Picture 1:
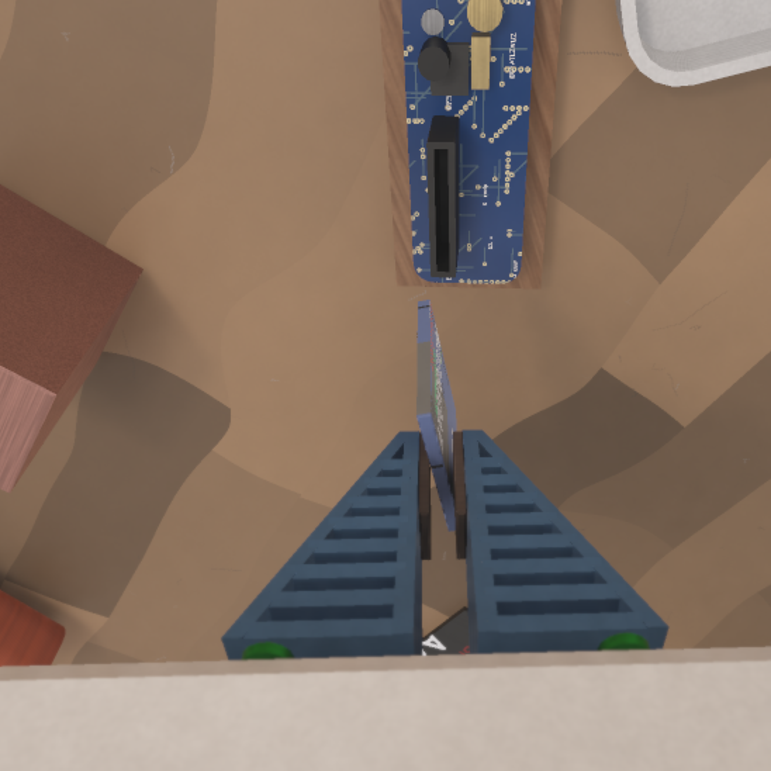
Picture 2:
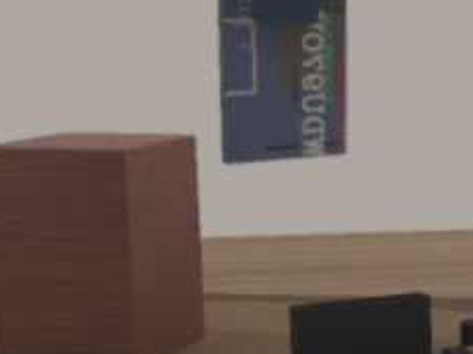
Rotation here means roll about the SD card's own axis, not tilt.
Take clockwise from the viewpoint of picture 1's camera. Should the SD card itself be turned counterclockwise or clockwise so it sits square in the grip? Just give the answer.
clockwise
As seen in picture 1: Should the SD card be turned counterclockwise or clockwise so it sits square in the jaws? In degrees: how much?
clockwise, 10 degrees
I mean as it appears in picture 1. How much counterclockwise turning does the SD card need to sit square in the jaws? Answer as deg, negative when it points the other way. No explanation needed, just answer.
-10
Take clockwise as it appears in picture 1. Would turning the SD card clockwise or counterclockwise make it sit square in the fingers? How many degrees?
clockwise, 10 degrees
